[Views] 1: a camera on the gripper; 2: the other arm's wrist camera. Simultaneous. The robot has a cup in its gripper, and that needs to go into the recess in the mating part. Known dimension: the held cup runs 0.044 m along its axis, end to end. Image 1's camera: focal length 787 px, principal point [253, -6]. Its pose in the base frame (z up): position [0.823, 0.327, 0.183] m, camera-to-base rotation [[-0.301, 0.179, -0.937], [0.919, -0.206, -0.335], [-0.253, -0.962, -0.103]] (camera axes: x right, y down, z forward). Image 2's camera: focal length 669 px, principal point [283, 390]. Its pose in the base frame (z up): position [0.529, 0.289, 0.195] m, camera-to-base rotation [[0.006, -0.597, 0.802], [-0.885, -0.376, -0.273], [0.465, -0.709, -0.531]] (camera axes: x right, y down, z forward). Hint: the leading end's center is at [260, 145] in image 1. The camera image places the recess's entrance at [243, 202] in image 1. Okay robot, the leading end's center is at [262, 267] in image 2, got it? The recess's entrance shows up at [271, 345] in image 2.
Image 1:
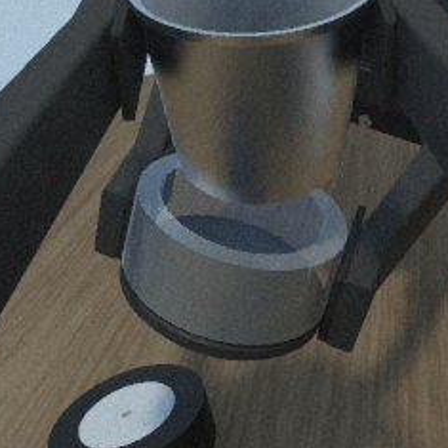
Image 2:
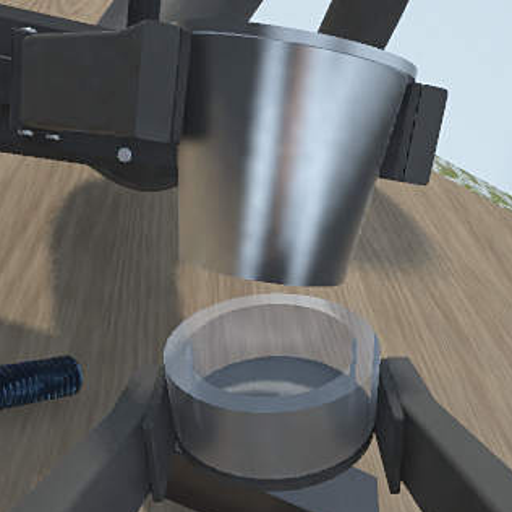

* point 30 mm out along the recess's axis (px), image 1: [273, 85]
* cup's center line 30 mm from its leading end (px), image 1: [255, 29]
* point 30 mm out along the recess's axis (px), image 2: [266, 222]
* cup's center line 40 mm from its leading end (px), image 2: [291, 71]
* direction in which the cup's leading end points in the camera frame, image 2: [-0.16, 0.93, 0.32]
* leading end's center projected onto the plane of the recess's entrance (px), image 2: [265, 334]
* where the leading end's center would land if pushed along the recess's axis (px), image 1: [243, 214]

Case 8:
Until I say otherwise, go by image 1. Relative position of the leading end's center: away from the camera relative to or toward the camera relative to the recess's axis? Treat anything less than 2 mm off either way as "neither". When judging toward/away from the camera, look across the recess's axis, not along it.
toward

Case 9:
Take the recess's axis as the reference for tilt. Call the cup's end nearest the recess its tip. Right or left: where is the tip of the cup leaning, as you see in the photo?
right

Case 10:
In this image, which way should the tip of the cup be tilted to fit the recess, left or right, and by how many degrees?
Left, 14 degrees

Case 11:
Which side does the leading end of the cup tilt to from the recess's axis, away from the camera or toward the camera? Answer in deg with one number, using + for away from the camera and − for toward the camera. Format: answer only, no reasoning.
15

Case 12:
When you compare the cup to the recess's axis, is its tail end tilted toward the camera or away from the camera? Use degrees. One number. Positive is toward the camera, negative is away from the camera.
15

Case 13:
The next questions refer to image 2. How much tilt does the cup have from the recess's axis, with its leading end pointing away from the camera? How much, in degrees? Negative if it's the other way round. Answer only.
-17

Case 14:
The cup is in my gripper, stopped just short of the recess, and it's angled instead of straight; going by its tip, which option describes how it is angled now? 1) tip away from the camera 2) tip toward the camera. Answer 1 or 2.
2

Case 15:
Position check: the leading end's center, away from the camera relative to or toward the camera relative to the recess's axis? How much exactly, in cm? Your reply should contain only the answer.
away, 0.5 cm

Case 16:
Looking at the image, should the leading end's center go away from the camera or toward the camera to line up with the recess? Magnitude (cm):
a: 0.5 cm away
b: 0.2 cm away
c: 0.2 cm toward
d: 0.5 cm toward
d
